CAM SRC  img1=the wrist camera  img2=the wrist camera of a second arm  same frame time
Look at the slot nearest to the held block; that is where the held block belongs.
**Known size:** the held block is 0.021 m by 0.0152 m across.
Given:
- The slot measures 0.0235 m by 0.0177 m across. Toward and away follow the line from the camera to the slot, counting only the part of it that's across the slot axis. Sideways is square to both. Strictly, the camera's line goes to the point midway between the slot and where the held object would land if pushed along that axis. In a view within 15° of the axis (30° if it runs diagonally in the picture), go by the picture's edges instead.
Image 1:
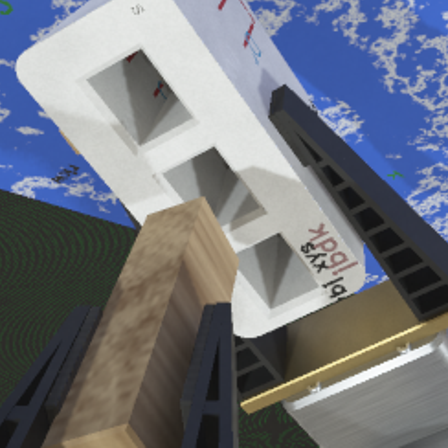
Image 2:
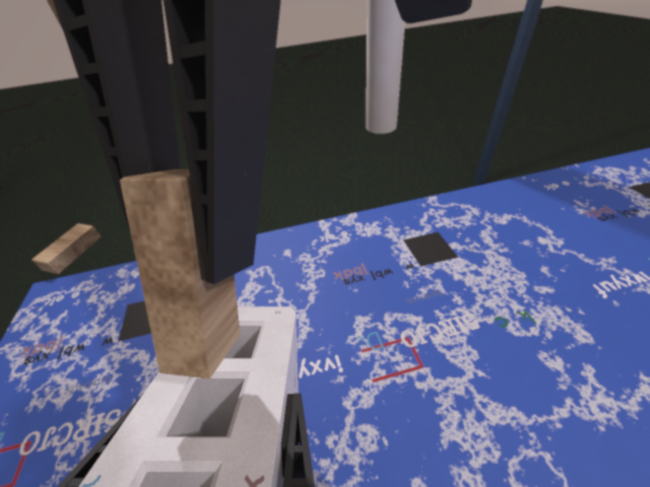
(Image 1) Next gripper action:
Twist the held block 9° anticlockwise, as seen from its rear end. Then guide it straight in.
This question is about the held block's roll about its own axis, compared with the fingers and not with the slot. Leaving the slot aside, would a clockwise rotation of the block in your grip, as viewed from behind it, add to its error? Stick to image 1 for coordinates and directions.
No
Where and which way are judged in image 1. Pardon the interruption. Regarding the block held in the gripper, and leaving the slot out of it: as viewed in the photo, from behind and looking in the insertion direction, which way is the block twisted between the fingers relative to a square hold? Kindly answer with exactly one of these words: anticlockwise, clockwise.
anticlockwise
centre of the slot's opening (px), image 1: (210, 194)
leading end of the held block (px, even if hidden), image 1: (194, 236)
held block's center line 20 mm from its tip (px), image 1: (173, 301)
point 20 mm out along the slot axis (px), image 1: (194, 246)
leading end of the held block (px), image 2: (203, 353)
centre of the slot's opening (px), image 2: (208, 400)
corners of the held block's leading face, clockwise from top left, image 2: (199, 333), (238, 336), (209, 379), (163, 373)
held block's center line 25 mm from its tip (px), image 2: (193, 280)
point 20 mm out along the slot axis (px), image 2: (201, 348)
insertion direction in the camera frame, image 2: [0.00, 0.95, 0.32]
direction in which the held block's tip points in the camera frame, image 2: [0.01, 0.95, 0.32]
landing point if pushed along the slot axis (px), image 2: (210, 398)
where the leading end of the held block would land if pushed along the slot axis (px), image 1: (208, 192)
